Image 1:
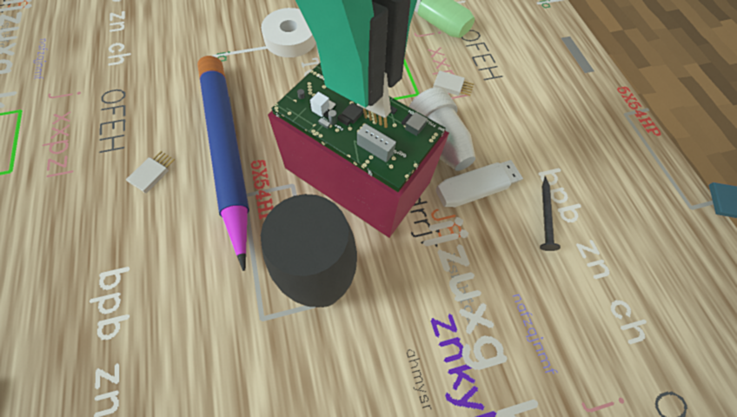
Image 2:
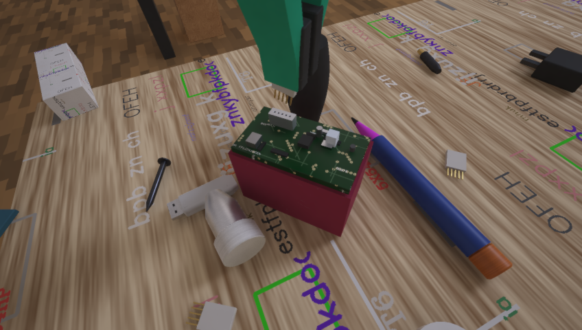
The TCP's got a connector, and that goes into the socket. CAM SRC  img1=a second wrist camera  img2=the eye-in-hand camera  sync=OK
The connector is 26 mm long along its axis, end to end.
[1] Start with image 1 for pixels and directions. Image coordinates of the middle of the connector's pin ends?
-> (375, 122)
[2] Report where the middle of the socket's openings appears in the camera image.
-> (376, 137)
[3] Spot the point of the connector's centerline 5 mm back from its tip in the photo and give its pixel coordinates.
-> (374, 113)
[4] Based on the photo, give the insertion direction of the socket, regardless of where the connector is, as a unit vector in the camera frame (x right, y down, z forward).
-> [-0.03, 0.42, 0.91]
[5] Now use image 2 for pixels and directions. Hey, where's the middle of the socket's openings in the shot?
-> (282, 113)
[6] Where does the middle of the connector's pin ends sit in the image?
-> (282, 101)
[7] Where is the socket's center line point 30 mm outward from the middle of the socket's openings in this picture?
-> (278, 68)
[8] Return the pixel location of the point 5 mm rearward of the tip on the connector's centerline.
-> (283, 94)
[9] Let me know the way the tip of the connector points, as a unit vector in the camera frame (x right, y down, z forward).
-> [-0.14, 0.55, 0.82]
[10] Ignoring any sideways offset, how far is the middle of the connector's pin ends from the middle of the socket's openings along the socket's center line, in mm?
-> 9.7 mm
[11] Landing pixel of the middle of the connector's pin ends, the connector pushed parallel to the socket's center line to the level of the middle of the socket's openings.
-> (283, 114)
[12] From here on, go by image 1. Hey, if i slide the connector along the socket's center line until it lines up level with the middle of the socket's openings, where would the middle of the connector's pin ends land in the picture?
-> (374, 136)
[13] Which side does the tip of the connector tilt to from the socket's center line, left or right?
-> Right
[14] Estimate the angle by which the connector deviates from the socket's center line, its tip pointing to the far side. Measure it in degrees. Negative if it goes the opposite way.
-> -5
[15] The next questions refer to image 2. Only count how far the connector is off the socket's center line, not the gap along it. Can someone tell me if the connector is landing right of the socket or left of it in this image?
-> It's landing right of it.
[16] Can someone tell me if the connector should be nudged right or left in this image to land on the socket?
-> It should be nudged left.
